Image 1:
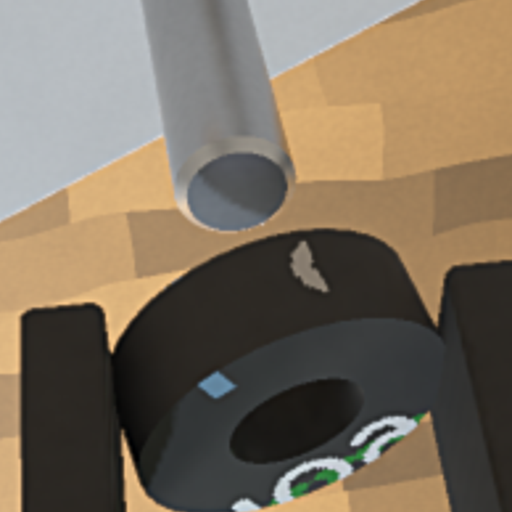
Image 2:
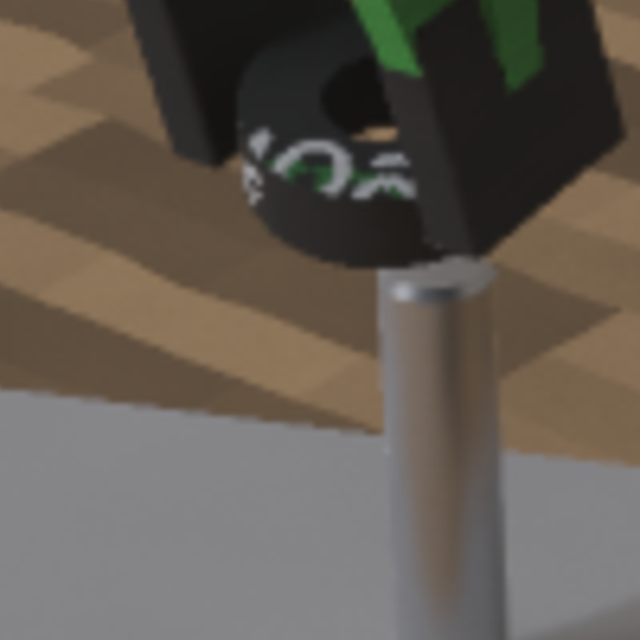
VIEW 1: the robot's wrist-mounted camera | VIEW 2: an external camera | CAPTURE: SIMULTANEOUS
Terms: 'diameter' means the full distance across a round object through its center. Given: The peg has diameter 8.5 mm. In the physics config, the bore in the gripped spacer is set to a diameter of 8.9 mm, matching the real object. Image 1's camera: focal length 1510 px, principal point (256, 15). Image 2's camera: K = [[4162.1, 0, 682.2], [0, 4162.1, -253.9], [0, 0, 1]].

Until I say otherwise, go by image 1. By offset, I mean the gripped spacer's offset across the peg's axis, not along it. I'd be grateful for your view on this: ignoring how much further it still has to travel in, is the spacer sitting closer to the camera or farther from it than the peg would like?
farther
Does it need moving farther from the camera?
No.
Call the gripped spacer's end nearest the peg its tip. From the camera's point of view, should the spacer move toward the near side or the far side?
Toward the near side.
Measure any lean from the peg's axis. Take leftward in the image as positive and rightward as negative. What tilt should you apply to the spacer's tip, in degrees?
-9°
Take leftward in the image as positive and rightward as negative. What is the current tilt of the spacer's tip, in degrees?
9°
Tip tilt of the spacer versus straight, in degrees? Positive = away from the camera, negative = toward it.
-13°
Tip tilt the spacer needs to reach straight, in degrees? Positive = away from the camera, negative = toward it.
+13°
